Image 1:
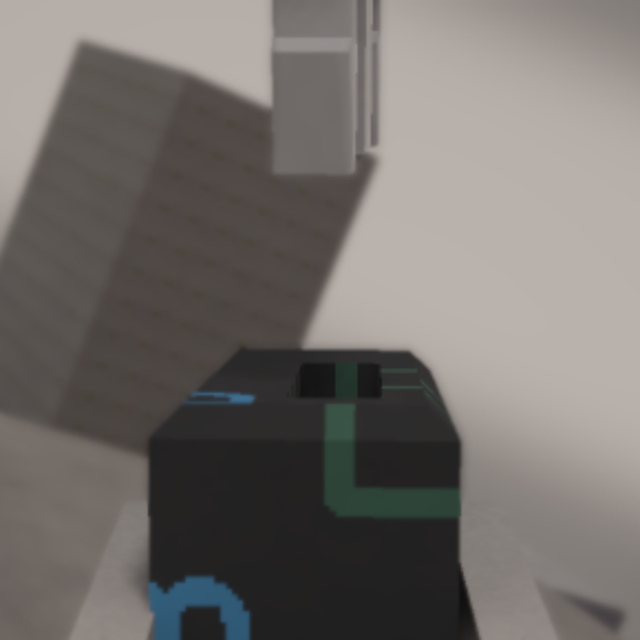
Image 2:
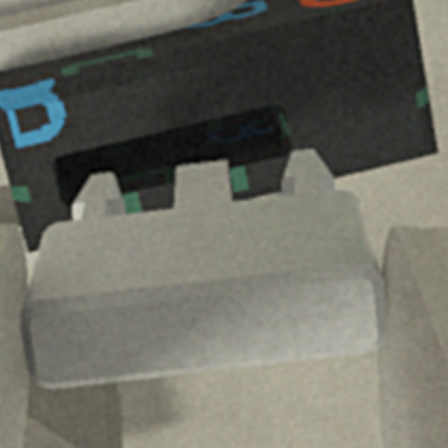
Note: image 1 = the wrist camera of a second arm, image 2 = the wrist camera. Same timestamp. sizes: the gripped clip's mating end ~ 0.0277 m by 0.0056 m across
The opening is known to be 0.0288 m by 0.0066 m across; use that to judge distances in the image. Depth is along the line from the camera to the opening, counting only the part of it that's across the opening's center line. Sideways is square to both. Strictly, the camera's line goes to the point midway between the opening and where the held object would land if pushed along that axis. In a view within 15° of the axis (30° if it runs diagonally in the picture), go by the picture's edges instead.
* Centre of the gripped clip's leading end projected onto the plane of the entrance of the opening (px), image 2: [187, 146]
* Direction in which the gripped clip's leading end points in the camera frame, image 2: [-0.02, -0.36, 0.93]
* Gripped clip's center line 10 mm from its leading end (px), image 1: [331, 19]
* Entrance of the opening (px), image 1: [338, 378]
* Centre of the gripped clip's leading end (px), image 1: [331, 157]

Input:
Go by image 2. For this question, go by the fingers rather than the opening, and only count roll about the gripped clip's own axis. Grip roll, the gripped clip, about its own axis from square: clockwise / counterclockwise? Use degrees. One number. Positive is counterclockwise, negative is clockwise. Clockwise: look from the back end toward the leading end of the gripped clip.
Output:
8
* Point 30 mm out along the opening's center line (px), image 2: [204, 234]
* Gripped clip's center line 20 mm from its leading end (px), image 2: [204, 249]

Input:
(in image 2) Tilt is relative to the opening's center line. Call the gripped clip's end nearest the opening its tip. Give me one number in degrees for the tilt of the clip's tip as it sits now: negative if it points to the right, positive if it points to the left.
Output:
-7°

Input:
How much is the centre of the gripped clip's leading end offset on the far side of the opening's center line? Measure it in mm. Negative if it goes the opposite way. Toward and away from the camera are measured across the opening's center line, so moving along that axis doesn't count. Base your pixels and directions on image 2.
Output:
-0.4

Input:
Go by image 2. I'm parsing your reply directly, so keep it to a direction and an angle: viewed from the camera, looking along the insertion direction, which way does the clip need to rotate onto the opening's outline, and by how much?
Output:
counterclockwise 5°

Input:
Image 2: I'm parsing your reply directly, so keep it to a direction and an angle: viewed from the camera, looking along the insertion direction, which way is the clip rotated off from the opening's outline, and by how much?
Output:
clockwise 5°
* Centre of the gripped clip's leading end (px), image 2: [205, 185]
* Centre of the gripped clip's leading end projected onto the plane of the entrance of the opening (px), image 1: [329, 376]
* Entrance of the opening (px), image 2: [173, 155]
